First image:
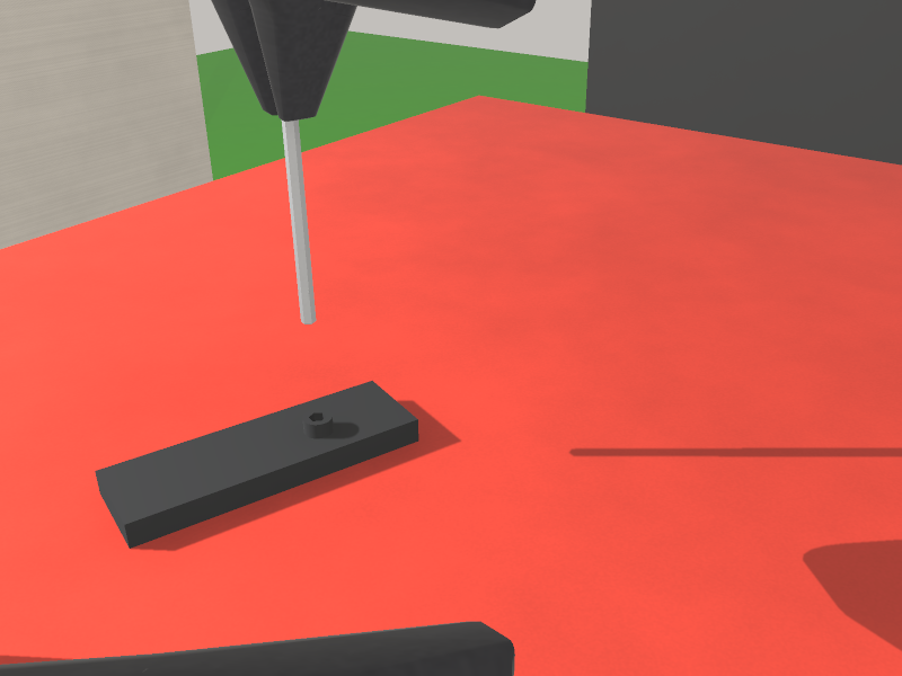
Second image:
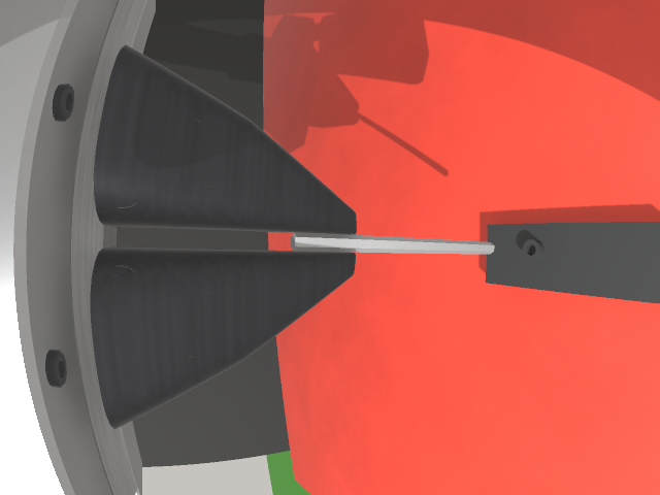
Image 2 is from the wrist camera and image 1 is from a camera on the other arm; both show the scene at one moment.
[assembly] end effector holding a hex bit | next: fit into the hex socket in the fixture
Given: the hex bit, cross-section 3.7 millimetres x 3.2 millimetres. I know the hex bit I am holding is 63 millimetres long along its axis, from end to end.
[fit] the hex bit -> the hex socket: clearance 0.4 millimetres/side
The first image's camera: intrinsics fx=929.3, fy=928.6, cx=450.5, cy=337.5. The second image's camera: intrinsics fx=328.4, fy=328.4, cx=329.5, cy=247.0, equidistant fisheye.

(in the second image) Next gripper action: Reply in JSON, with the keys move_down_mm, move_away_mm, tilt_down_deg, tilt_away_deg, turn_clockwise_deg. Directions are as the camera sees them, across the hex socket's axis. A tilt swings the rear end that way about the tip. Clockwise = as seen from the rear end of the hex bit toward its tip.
{"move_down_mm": 0.1, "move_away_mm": 0.0, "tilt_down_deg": 0, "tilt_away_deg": 0, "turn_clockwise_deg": 0}
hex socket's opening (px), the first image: [317, 416]
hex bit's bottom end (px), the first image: [308, 321]
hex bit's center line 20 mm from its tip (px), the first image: [301, 245]
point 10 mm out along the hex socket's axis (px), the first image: [314, 383]
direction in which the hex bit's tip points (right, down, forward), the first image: [0.01, 0.89, 0.46]
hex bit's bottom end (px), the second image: [490, 248]
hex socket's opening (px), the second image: [531, 249]
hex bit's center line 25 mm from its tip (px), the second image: [435, 246]
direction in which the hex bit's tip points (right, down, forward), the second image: [0.89, 0.02, 0.45]
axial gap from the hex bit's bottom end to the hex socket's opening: 28 mm
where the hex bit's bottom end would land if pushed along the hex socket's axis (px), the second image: [531, 249]
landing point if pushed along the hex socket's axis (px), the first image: [317, 417]
